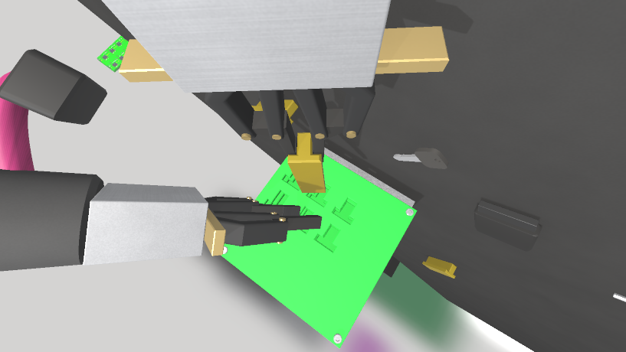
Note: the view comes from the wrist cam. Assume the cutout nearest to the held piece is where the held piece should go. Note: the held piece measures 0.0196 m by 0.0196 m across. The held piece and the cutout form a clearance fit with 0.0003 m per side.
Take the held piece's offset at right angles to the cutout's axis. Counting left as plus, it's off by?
4.1 mm
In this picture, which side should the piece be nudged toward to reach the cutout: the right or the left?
It should be nudged toward the right.
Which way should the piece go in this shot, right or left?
It should go right.
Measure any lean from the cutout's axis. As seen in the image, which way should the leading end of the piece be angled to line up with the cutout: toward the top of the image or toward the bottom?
top
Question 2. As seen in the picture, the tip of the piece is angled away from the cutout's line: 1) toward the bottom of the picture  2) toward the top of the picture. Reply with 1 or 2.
1
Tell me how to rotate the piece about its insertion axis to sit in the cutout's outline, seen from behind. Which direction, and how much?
Clockwise, 33.9 degrees
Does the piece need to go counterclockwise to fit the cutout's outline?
No
